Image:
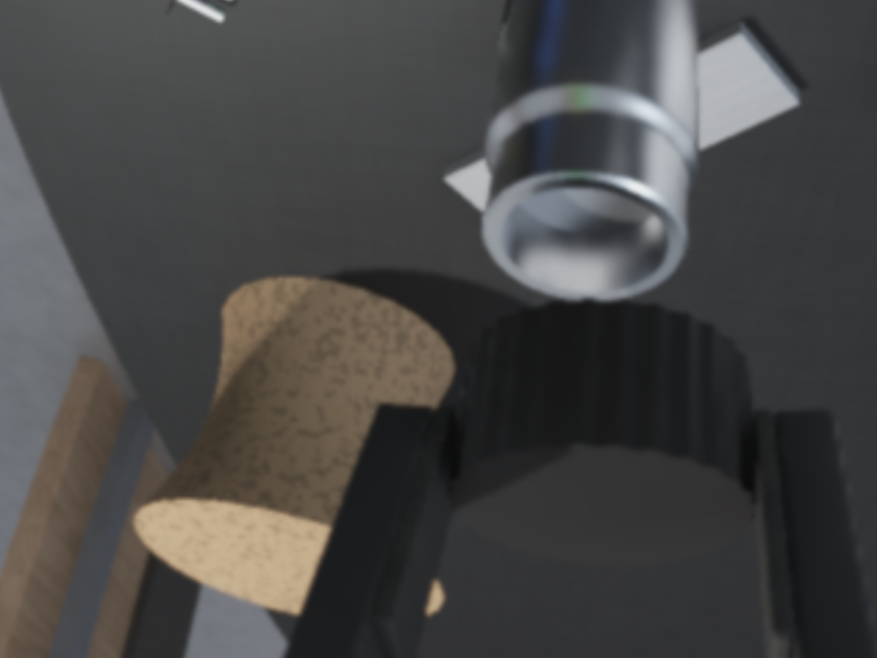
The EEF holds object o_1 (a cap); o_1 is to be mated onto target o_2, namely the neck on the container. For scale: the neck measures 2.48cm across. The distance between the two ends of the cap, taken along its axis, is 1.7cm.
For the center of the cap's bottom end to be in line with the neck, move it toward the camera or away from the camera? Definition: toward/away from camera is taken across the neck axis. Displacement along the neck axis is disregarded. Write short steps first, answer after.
Leading end at (608, 377), neck at (584, 243)
Gap along the axis ≈ 17.3 mm
Pushed straight on, it lands at (614, 256)
Its miss has a component of 10.6 px away from the camera
Scale that way ≈ 5.02 px/mm
Offset = 10.6 / 5.02 = 2.1 mm
So: toward
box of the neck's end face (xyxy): [485, 178, 682, 299]
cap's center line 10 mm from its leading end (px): (604, 456)
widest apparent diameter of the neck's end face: 197 px
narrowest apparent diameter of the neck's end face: 121 px
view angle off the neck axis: 52°
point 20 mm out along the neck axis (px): (572, 385)
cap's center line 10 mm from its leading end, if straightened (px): (604, 456)
